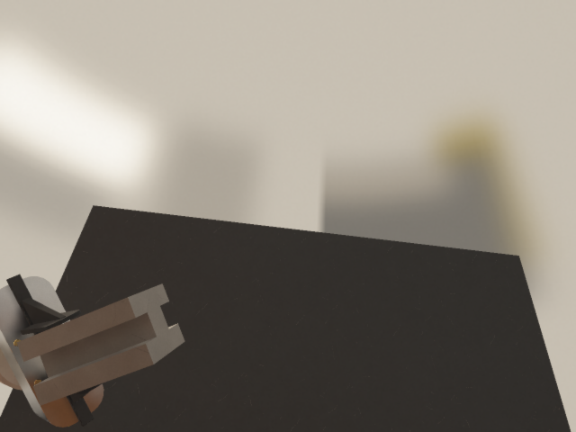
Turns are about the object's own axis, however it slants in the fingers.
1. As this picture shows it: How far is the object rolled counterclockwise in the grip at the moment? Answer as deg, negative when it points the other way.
-7
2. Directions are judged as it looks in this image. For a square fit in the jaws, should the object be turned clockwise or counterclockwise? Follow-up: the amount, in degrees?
counterclockwise, 7 degrees
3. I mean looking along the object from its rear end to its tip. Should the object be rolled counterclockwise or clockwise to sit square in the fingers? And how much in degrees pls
clockwise, 7 degrees
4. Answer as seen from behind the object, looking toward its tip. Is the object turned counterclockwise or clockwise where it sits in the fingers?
counterclockwise
